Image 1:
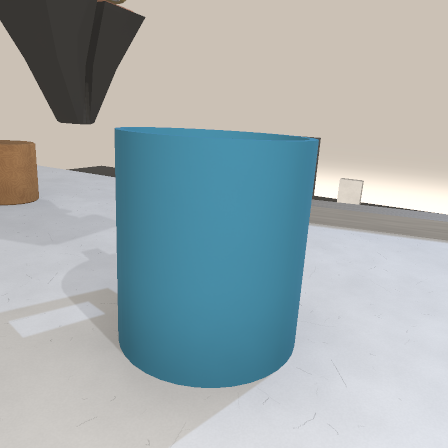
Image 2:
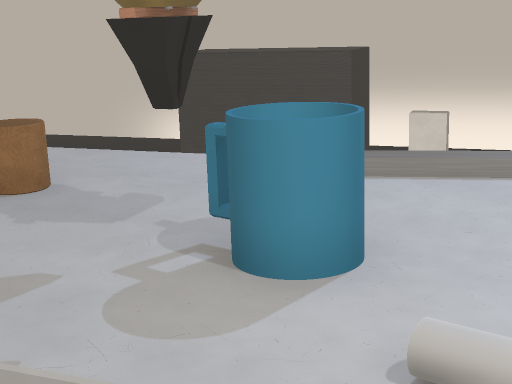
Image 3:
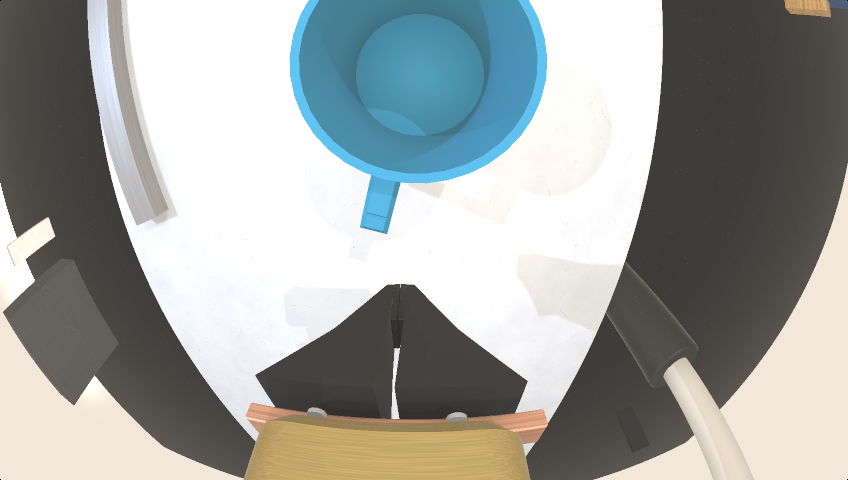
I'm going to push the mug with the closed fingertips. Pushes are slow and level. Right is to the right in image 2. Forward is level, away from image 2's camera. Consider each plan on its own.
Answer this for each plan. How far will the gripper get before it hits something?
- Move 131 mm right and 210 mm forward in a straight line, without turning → All the way
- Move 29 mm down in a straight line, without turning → All the way
